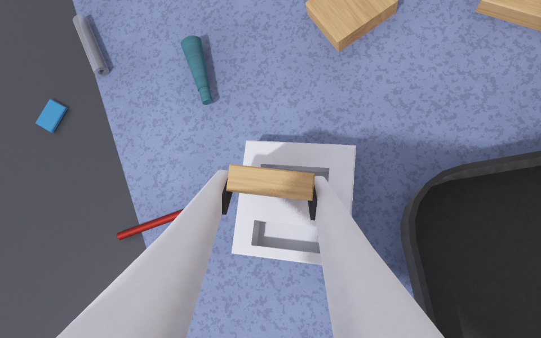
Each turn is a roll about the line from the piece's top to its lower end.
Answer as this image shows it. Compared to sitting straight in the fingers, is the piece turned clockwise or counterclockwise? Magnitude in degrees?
2.9° clockwise
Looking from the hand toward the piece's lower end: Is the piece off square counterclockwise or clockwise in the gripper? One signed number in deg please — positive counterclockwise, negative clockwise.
-2.9
